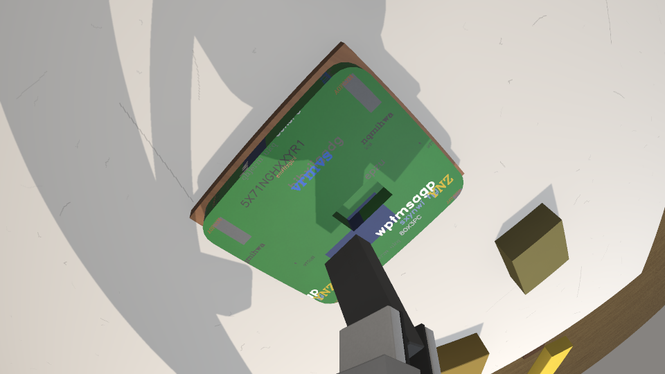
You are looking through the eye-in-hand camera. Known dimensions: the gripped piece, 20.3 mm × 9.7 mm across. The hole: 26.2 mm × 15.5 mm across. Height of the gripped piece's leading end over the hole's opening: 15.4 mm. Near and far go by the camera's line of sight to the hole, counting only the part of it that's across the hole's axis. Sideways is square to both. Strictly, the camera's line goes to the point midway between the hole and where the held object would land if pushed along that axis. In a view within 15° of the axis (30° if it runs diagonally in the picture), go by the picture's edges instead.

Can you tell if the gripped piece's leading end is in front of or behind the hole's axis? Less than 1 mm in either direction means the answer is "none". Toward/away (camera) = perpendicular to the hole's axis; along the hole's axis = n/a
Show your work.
Tip at [346, 252], hole at [362, 205]
Gap along the axis ≈ 15.4 mm
Pushed straight in, it lands at [339, 232]
Its miss has a component of 15.3 px away from the viewer
Scale that way ≈ 1.66 px/mm
Offset = 15.3 / 1.66 = 9.2 mm
So: Behind
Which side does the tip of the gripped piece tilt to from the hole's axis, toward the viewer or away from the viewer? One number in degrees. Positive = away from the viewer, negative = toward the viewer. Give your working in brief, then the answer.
Tip at [346, 252]
30 mm back along its center line: [368, 302]
If it were straight, that would be at [365, 300]
The difference has a component of 3.1 px away from the viewer
At about 1.6 px/mm, that's 3.1 / 1.6 = 1.9 mm
Its rear end leans asin(1.9 / 30) = 4° that way, so its tip points toward the viewer
So: -4
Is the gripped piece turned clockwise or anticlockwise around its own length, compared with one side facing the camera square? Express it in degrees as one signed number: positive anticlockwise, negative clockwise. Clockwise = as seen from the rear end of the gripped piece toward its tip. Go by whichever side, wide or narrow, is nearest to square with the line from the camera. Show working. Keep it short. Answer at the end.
Across its tip, its midline runs from [332, 266] to [361, 238]
Square to the camera, that would run from [327, 261] to [366, 244]
So it's rolled about 27° anticlockwise
So: 27
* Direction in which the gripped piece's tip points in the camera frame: [-0.26, -0.52, 0.82]
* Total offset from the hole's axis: 18.1 mm
